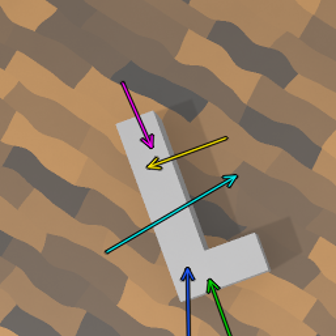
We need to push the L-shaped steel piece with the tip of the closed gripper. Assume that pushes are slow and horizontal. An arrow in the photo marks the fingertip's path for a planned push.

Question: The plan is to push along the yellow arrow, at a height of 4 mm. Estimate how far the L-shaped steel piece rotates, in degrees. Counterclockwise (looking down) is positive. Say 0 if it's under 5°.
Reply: 22

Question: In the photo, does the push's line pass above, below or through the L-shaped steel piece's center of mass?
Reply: Above it

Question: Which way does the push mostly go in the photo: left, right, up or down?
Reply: left
